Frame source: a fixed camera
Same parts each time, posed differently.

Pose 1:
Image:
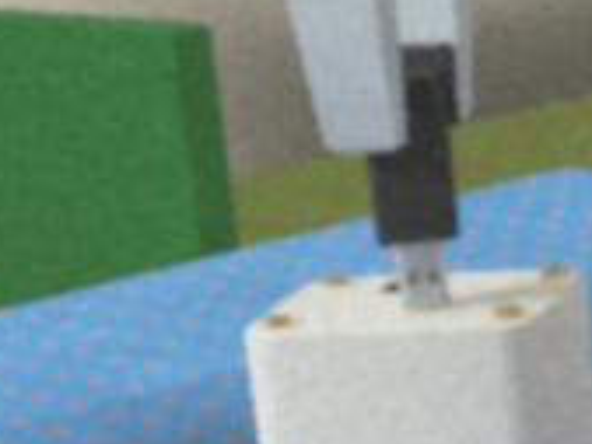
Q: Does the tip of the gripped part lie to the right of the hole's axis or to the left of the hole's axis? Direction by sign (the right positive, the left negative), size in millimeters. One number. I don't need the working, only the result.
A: +2.1

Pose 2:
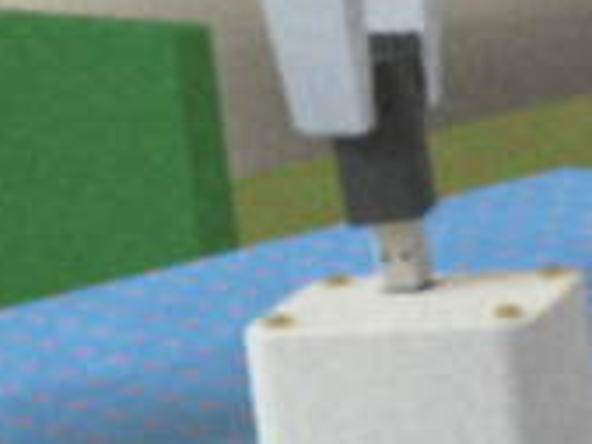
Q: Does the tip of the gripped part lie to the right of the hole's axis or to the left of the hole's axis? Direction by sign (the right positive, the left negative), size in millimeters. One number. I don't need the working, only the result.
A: -0.7
